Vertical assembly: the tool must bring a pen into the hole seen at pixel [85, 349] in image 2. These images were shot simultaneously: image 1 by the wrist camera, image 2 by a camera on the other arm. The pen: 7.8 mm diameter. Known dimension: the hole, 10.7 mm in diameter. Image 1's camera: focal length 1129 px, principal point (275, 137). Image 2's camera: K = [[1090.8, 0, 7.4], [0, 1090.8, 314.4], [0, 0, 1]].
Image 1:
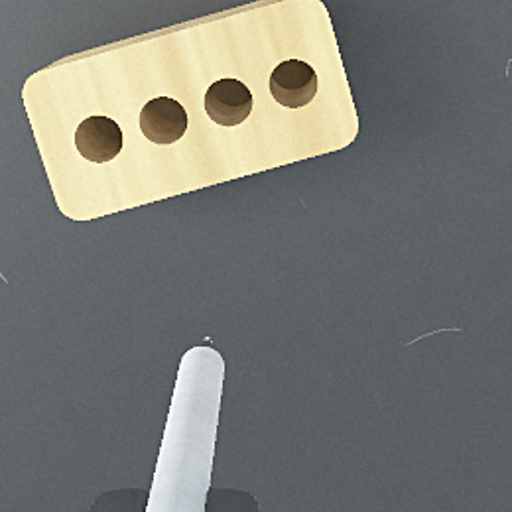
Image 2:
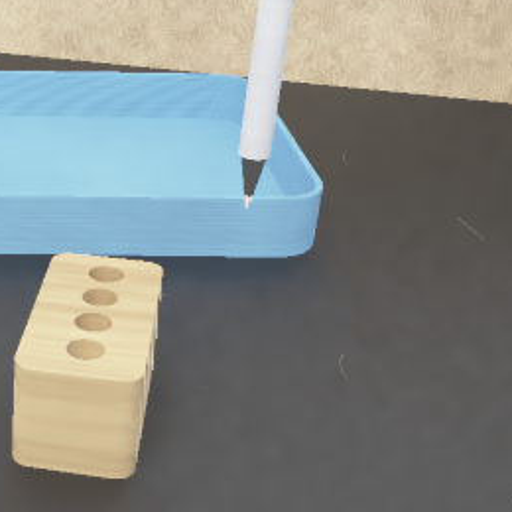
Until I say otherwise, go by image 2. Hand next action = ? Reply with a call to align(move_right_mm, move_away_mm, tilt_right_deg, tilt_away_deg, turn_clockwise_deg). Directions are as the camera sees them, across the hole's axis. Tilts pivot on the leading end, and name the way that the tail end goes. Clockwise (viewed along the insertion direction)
align(-38.0, -15.0, 0, 0, 0)
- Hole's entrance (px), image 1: (98, 139)
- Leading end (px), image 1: (207, 338)
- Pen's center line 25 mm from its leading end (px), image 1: (198, 390)
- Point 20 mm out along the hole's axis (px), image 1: (83, 156)
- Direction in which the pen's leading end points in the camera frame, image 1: [0.00, -0.17, 0.98]
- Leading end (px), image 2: (246, 207)
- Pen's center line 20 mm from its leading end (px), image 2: (257, 134)
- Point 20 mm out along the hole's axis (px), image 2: (89, 284)
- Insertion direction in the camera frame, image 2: [-0.02, 0.87, 0.50]
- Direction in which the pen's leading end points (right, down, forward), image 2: [-0.02, 0.87, 0.50]
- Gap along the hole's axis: 39 mm
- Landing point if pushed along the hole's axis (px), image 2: (228, 335)
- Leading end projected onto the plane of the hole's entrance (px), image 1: (218, 278)

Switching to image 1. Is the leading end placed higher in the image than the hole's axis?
No

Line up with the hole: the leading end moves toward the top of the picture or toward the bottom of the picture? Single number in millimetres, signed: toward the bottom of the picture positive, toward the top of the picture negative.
-32
